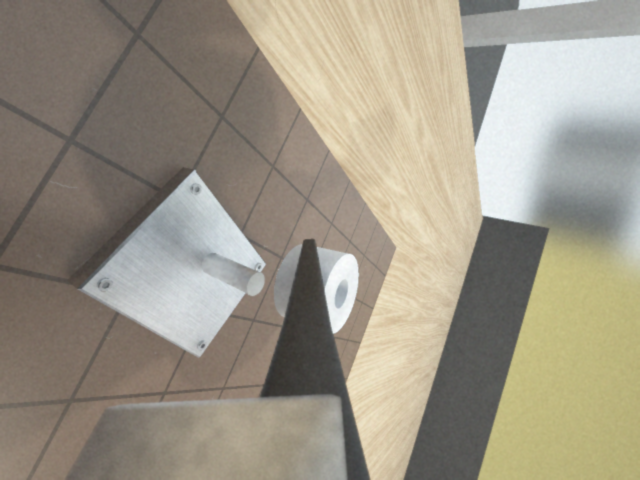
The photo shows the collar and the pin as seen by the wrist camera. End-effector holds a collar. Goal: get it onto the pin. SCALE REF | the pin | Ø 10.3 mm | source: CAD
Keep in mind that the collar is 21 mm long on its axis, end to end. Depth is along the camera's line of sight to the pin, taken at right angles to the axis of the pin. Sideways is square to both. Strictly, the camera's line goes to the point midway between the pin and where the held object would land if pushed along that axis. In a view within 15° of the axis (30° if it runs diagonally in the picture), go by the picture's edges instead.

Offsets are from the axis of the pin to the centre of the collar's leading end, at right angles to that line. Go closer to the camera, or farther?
Closer.
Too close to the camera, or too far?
Too far.
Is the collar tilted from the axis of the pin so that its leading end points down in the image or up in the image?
Down
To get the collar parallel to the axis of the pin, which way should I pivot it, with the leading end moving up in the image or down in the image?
Up
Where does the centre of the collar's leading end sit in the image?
(296, 280)
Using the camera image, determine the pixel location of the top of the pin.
(256, 284)
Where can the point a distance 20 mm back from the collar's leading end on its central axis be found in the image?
(339, 293)
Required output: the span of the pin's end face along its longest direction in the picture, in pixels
25 px
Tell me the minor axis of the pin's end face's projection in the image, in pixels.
15 px
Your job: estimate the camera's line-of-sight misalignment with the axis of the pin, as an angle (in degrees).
52 degrees
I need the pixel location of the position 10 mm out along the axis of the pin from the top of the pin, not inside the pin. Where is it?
(273, 292)
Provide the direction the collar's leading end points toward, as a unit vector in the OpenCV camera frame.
[-0.85, -0.16, 0.50]
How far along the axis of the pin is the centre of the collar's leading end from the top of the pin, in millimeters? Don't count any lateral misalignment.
14 mm
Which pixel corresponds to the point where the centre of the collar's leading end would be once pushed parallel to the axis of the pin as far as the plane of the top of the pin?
(272, 270)
